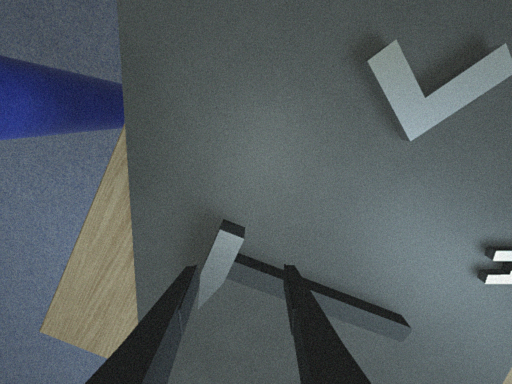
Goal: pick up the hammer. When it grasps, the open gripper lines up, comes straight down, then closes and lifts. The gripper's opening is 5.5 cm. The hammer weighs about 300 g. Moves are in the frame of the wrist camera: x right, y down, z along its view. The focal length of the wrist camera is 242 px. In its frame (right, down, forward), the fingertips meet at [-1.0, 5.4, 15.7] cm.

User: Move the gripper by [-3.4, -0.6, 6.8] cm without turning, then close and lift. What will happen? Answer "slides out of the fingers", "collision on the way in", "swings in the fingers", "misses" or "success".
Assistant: collision on the way in

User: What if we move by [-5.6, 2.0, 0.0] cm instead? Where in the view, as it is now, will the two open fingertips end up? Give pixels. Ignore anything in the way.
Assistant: [112, 305] and [197, 304]

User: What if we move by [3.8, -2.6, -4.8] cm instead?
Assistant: [256, 253] and [378, 253]
